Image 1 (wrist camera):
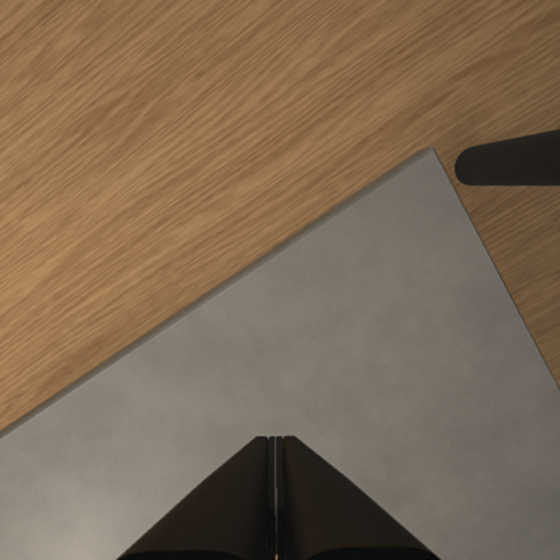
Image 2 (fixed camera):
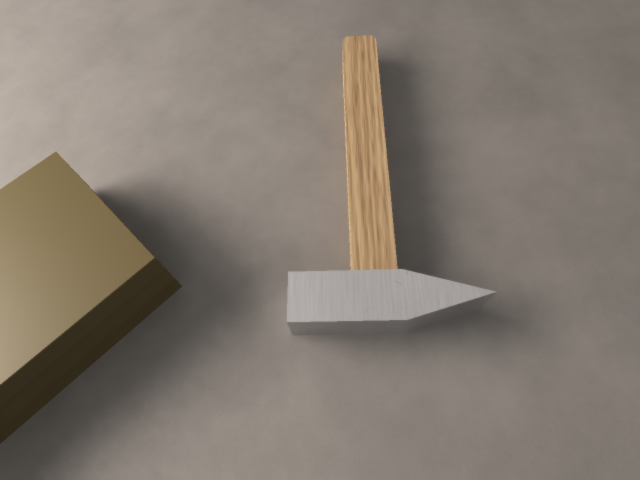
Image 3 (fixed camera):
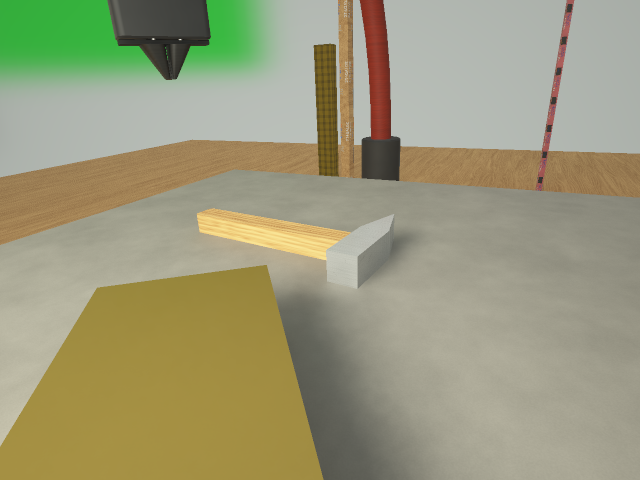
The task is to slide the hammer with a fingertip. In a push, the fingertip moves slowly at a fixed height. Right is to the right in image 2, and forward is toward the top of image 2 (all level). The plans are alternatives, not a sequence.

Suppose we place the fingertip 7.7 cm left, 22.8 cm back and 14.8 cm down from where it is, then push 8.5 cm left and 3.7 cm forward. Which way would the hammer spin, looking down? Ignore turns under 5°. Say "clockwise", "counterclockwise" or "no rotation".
counterclockwise

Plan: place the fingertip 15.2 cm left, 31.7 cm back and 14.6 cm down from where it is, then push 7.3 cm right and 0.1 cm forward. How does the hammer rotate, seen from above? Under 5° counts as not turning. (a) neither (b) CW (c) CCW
b

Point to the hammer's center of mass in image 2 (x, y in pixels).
(368, 283)
